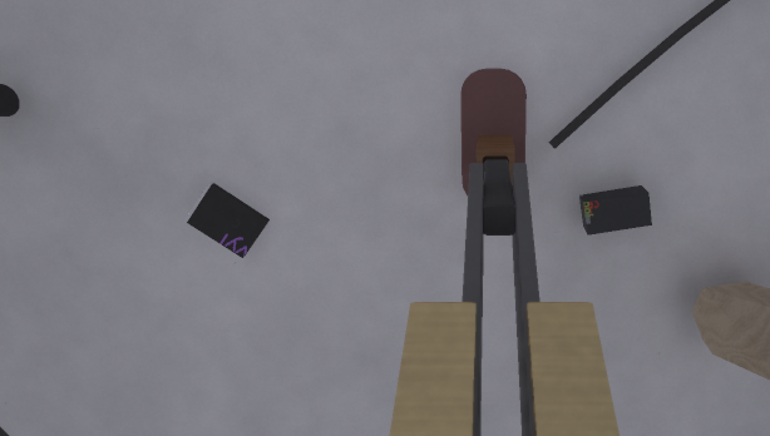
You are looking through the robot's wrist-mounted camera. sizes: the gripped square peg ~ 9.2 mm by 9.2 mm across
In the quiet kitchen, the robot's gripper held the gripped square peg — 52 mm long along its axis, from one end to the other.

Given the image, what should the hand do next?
It's lined up and straight, so guide it straight in.
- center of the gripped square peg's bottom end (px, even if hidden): (496, 170)
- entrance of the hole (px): (495, 168)
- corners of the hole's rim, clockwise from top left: (482, 156), (508, 156), (508, 181), (482, 181)
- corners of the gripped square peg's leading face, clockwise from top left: (485, 160), (507, 160), (507, 180), (485, 180)
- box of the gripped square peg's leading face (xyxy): [485, 160, 507, 180]
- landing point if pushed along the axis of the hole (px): (496, 169)
